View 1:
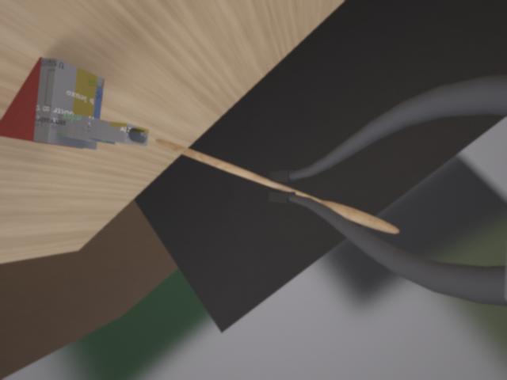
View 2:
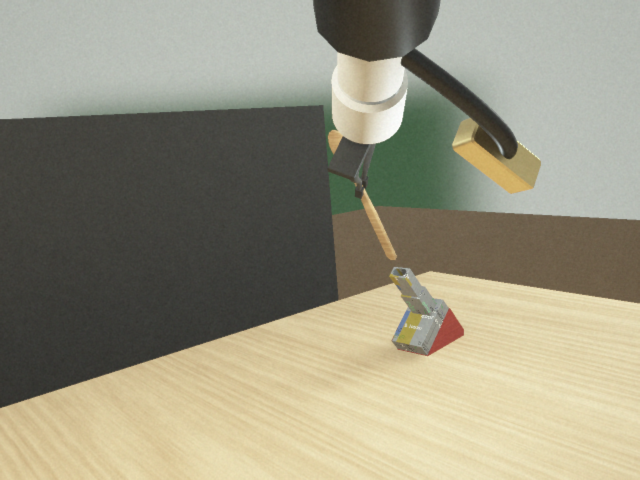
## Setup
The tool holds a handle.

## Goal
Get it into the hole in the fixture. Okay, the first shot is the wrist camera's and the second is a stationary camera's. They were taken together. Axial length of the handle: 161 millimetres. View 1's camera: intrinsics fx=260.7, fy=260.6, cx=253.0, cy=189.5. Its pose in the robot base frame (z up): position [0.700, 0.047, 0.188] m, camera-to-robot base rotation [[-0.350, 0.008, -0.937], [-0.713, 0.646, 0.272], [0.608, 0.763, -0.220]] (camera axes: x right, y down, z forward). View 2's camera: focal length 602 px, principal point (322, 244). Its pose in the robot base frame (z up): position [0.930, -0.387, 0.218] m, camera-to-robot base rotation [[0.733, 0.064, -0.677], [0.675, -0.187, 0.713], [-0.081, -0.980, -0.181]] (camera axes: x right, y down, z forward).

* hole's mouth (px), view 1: (138, 135)
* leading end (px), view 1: (158, 141)
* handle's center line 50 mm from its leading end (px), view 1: (217, 163)
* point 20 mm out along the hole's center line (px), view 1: (159, 138)
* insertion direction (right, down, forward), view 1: [-0.92, -0.17, 0.34]
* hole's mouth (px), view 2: (399, 272)
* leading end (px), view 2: (393, 259)
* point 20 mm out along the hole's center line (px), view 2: (391, 261)
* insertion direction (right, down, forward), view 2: [0.50, 0.63, 0.60]
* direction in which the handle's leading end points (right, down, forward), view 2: [0.41, 0.76, 0.50]
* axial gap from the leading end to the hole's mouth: 2.08 cm
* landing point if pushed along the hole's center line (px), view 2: (401, 270)
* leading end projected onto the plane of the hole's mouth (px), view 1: (136, 138)

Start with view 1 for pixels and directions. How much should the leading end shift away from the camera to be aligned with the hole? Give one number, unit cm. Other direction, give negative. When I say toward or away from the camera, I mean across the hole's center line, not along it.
0.15

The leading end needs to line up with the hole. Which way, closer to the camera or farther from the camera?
farther

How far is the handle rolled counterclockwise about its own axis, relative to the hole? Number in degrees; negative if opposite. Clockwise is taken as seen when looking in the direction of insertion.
0

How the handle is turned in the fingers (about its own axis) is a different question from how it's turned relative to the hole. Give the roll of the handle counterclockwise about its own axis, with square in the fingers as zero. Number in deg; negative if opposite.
0
